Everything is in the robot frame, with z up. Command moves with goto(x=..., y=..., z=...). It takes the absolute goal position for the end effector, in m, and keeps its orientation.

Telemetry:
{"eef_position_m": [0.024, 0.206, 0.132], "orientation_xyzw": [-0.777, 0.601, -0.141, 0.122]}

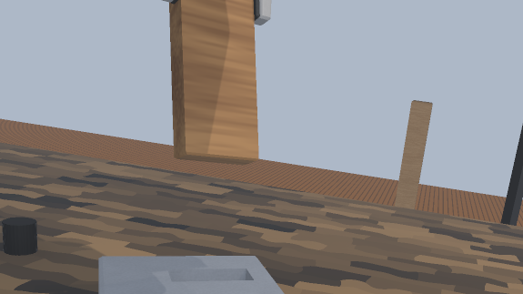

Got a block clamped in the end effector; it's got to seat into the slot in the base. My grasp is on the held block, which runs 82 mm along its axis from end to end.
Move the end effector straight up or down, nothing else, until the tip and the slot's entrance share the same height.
goto(x=0.024, y=0.206, z=0.088)
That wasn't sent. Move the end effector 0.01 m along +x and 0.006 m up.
goto(x=0.034, y=0.206, z=0.138)
